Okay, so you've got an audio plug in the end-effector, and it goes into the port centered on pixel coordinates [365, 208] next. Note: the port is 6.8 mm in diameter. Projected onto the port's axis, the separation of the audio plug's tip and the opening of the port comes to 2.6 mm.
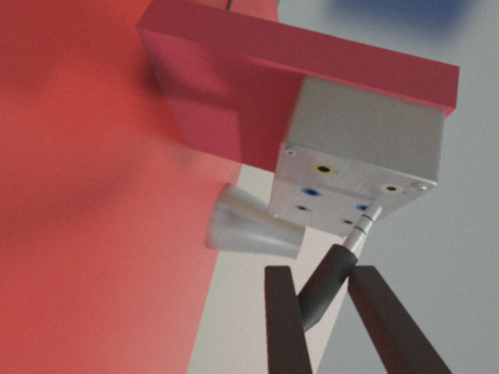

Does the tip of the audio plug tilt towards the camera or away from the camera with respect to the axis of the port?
away
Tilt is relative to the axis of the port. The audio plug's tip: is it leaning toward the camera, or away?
away
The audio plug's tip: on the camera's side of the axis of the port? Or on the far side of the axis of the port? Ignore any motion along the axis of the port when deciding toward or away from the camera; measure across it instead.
camera's side
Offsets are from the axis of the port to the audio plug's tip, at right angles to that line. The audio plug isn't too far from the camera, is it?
No, it isn't.
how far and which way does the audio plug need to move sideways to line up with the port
4.7 mm left
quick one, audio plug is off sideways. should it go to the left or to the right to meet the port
to the left
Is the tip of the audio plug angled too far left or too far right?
Too far right
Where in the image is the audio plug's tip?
(376, 205)
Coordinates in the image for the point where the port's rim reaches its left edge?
(359, 207)
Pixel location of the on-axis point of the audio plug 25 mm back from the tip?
(350, 244)
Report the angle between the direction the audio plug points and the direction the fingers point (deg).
58
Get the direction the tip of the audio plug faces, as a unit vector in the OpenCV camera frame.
[0.62, -0.70, 0.34]
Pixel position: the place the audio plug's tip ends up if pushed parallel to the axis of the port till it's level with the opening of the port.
(377, 201)
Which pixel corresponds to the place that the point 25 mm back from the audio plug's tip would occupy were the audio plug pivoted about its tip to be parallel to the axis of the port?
(367, 254)
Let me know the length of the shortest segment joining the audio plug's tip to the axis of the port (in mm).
13.8
